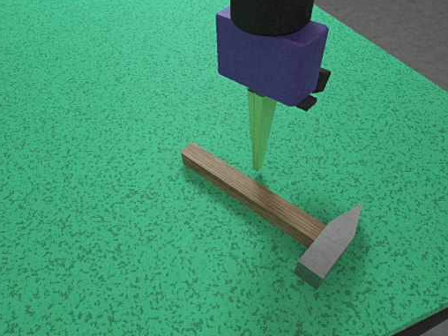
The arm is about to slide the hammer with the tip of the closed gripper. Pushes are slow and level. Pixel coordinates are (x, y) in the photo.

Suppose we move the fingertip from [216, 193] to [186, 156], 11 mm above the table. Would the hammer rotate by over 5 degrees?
No
